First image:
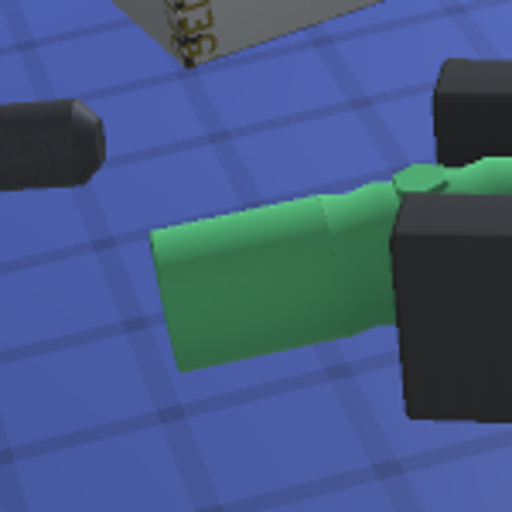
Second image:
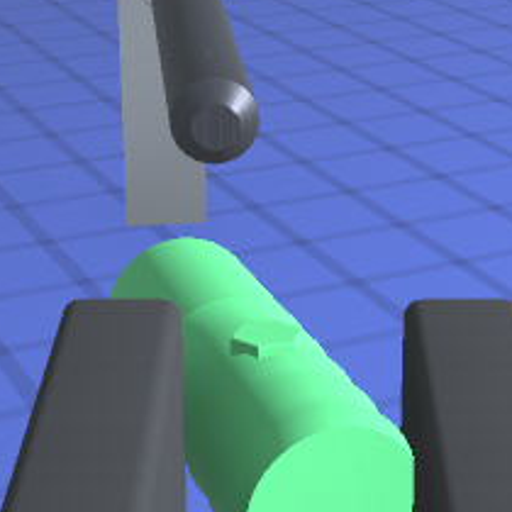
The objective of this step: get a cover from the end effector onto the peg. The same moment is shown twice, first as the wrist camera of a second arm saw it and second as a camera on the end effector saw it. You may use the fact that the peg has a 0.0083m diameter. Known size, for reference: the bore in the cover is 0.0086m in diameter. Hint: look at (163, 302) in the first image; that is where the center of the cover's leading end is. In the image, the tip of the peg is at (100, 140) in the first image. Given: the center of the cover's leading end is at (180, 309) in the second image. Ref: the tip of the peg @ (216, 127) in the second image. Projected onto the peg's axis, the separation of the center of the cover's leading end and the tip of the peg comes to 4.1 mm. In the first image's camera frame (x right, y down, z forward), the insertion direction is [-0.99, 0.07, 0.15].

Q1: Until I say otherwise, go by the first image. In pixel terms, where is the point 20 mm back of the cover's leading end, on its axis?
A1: (367, 258)
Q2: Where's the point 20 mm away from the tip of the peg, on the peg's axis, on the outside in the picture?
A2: (311, 126)
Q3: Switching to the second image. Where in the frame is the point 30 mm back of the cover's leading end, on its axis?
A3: (283, 445)
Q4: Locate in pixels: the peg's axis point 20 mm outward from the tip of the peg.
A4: (234, 201)
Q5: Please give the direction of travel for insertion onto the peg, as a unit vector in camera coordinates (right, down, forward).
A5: [-0.12, -0.33, 0.94]
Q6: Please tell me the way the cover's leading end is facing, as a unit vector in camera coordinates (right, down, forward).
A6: [-0.32, -0.27, 0.91]
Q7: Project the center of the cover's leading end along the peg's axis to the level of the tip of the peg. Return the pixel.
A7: (178, 291)
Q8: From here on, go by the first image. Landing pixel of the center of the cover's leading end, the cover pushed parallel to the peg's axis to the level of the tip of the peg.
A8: (121, 305)
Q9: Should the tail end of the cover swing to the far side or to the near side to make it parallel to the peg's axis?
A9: near side
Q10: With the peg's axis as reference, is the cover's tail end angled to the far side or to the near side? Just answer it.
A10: far side
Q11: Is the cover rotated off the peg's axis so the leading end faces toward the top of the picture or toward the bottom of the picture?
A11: down
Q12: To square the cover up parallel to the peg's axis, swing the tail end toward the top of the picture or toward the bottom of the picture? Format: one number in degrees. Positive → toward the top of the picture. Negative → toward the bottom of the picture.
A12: -8.5
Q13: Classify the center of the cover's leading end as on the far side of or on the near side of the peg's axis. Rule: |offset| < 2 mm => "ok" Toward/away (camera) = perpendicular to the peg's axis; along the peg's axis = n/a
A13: far side
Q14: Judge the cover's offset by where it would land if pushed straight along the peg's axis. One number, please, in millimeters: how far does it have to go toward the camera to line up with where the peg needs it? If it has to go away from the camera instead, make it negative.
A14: +5.0 mm
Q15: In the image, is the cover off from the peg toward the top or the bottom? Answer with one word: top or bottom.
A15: bottom
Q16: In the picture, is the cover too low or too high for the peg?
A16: It's too low in the picture.
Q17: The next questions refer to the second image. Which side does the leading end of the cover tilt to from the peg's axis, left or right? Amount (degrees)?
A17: left, 12.4°
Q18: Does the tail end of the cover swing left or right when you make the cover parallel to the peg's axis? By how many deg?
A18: left, 12.4°
